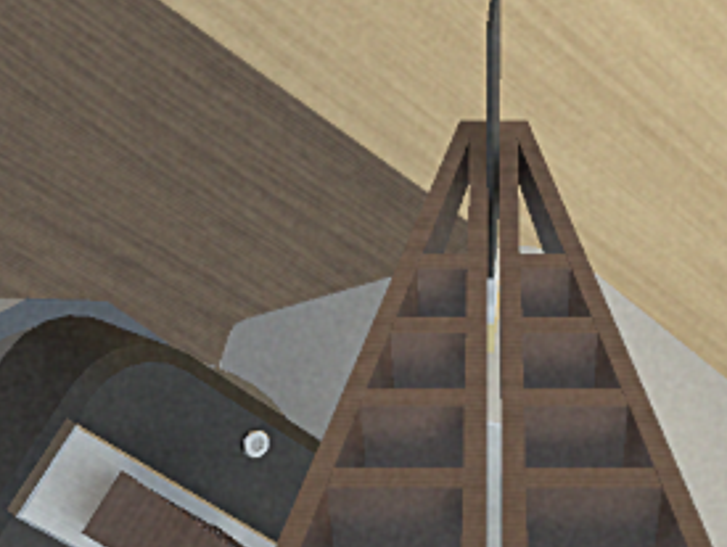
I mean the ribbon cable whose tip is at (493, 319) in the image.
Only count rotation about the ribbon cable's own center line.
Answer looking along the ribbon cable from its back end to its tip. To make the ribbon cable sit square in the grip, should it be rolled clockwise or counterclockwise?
Counterclockwise
